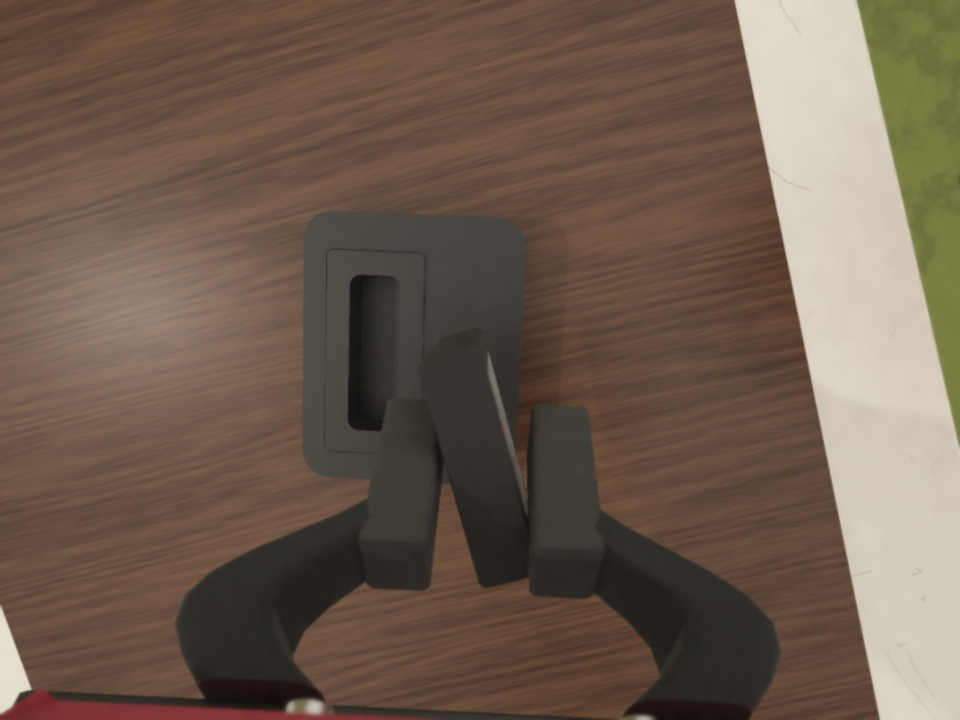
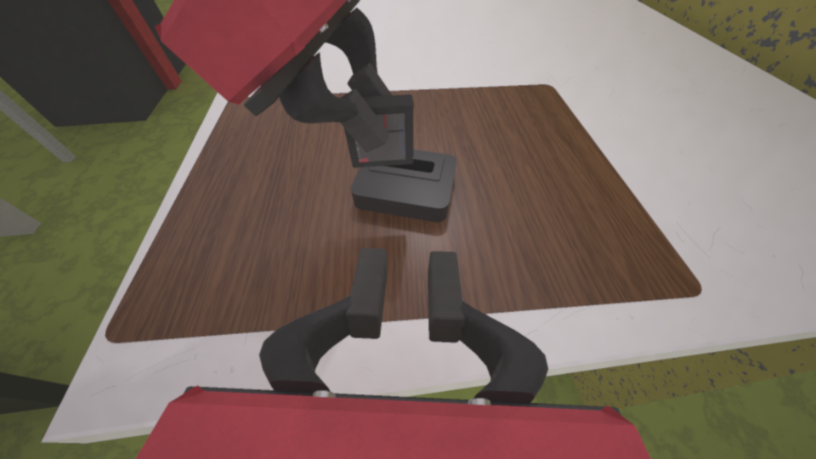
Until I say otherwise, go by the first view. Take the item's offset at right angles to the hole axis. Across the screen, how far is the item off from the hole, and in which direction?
32.1 mm to the right
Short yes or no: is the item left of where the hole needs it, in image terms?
No
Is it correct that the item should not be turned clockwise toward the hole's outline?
No
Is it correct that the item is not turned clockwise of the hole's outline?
Yes
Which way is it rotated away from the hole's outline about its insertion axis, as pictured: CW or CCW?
CCW
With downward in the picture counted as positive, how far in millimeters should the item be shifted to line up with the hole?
-11.1 mm
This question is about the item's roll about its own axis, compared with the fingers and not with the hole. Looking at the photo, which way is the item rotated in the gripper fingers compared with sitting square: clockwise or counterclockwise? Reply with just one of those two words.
counterclockwise
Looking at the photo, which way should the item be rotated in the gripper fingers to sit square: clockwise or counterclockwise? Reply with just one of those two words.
clockwise
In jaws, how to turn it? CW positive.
+18°
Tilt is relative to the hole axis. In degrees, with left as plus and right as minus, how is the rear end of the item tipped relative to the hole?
-2°
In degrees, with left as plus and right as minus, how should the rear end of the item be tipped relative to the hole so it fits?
+2°
